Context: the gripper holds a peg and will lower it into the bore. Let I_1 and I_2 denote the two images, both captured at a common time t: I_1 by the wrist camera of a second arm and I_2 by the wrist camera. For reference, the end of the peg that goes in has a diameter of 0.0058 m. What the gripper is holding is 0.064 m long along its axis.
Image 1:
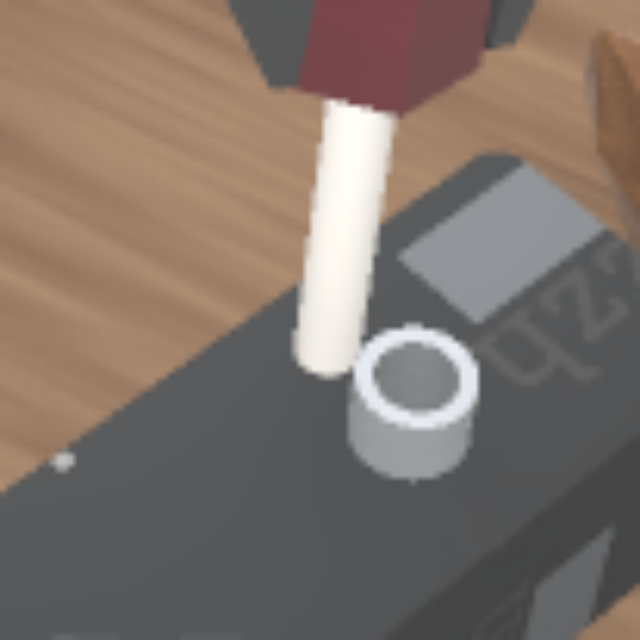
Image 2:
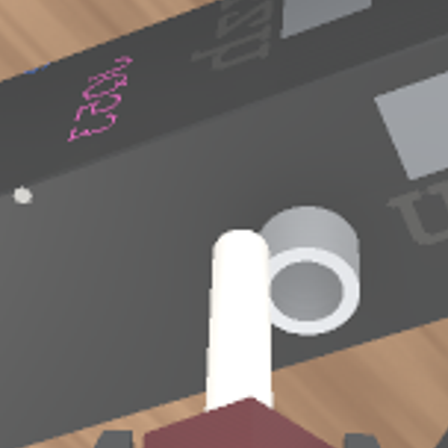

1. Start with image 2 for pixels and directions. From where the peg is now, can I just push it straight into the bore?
No. Swing the peg's rear end 2° left and 4° away from the camera, pivoting on its tip. Move the peg 7 mm right and 5 mm away from the camera. Then slide it straight in.
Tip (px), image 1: (326, 351)
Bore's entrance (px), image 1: (416, 377)
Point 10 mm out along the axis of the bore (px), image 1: (428, 308)
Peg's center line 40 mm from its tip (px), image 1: (373, 23)
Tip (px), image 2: (241, 253)
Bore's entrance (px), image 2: (306, 291)
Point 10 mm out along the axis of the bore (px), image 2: (305, 350)
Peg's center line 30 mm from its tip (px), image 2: (238, 428)
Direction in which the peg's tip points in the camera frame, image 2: [0.01, -0.44, 0.90]
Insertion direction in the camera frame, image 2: [0.05, -0.51, 0.86]
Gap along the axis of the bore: 0 mm
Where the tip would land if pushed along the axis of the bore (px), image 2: (241, 251)
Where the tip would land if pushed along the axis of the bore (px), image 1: (326, 353)
